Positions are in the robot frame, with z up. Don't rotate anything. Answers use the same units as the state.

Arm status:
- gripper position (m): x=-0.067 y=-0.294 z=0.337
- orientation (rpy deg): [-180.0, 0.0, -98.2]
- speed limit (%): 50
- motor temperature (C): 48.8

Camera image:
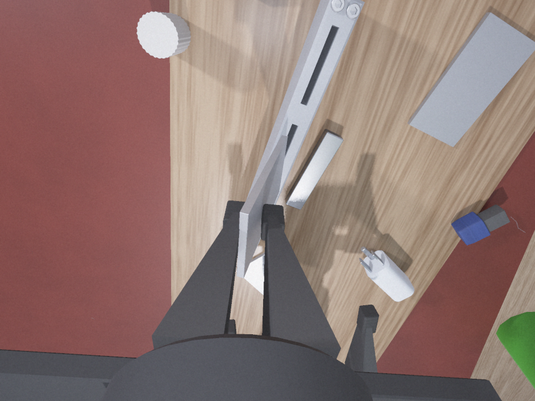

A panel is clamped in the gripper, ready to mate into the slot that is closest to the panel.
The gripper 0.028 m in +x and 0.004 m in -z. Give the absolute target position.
x=-0.039 y=-0.294 z=0.333
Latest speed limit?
50%
